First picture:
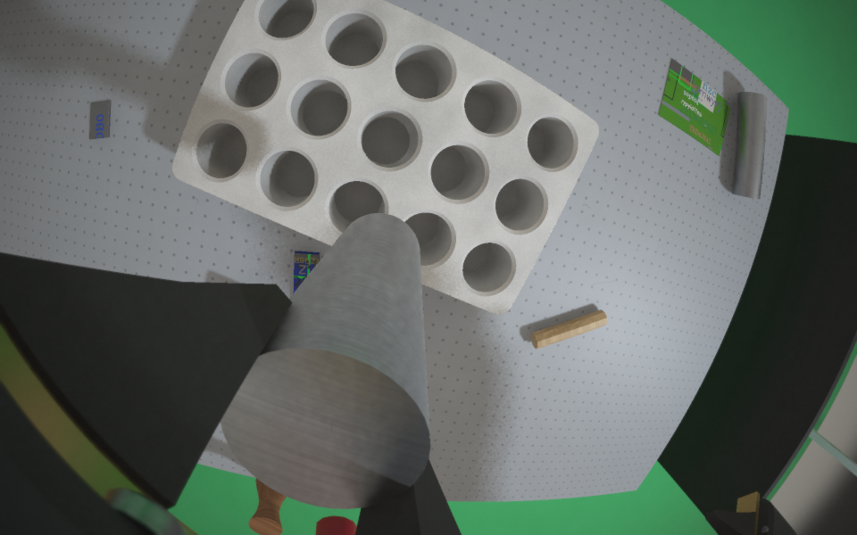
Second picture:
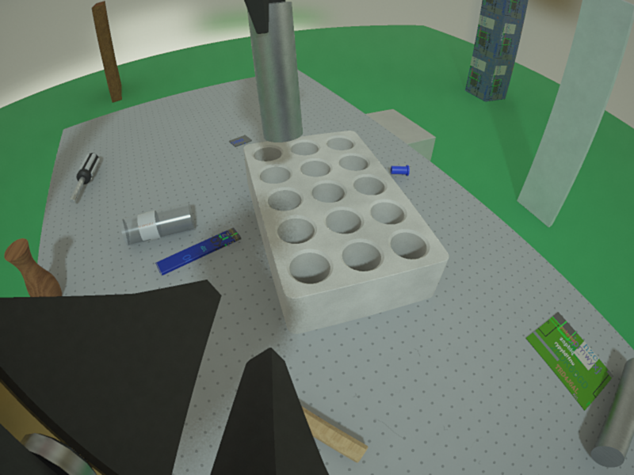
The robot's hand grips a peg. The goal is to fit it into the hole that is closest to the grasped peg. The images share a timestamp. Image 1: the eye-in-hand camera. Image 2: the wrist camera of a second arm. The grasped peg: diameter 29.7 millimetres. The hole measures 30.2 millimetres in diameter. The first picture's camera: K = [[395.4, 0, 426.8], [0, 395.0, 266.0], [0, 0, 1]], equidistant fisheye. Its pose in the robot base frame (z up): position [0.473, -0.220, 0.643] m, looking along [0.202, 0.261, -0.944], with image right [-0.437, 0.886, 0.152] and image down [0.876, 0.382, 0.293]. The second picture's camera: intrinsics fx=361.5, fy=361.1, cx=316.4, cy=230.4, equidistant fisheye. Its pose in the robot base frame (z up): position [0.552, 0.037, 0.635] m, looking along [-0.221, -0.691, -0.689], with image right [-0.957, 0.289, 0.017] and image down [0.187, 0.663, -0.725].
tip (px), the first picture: (379, 253)
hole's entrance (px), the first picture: (356, 209)
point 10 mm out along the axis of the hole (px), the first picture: (356, 212)
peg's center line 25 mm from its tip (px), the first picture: (371, 275)
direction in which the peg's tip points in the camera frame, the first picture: [-0.03, -0.29, 0.96]
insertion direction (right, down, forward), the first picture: [-0.15, -0.29, 0.94]
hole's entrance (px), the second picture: (284, 198)
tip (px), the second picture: (283, 134)
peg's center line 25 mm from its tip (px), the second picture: (279, 103)
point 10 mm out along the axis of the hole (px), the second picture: (284, 189)
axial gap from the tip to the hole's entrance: 70.1 mm
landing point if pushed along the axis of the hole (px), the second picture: (286, 206)
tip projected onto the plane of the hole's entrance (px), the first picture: (374, 219)
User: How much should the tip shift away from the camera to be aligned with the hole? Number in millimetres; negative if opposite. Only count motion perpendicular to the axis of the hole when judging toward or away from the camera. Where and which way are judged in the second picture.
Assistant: 10.7
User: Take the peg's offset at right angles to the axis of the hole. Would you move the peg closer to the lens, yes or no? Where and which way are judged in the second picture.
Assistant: No
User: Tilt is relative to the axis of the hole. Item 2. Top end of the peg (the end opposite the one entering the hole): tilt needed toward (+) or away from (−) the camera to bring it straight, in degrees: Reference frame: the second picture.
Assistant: 6°
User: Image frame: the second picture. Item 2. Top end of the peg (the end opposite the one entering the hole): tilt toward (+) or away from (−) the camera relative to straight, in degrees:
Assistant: -6°
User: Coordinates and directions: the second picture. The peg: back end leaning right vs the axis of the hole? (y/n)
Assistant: no
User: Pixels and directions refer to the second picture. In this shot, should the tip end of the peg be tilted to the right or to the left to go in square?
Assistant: It should be tilted to the left.
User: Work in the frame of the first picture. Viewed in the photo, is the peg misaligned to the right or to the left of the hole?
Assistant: Right
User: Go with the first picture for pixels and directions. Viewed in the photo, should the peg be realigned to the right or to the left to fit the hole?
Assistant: Left
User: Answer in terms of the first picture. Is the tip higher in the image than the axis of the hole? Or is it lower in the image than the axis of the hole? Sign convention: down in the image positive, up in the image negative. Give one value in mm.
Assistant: 5.5
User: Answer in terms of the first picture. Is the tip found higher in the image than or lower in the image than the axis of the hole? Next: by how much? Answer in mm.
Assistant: 5.5 mm lower
